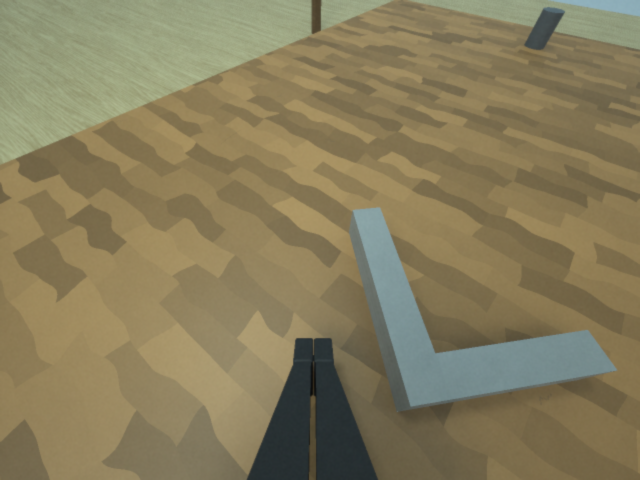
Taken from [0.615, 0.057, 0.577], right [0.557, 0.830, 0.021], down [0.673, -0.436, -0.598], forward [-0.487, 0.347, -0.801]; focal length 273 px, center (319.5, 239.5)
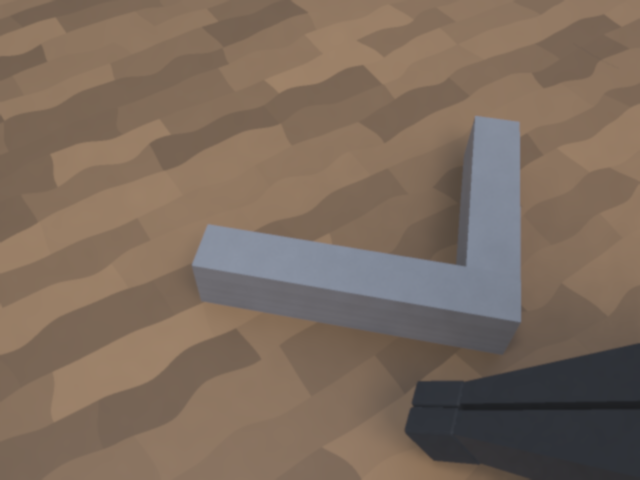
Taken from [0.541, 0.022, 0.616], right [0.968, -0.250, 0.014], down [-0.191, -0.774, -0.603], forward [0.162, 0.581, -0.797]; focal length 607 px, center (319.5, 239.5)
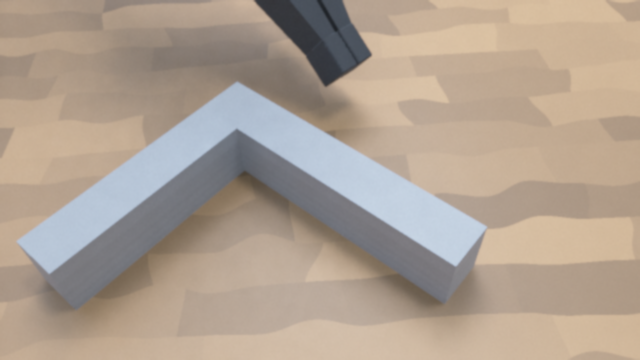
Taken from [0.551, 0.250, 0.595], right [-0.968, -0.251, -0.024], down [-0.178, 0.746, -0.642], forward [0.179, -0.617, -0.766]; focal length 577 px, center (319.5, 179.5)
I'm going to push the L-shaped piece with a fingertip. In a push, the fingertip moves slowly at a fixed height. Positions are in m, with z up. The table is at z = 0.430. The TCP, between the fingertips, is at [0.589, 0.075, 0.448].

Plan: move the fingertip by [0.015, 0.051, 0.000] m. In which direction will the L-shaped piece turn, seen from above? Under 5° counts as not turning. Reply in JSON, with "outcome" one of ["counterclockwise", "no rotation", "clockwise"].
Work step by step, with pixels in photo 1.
The push goes from [313, 354] to [418, 321].
In photo 1, it goes mostly right.
The center of mass is at [433, 321]. Projected to the push's height, it's at [438, 316].
The push's line passes through the center of mass.
Pushing right, through the center of mass, slides it with almost no turn.
Answer: {"outcome": "no rotation"}
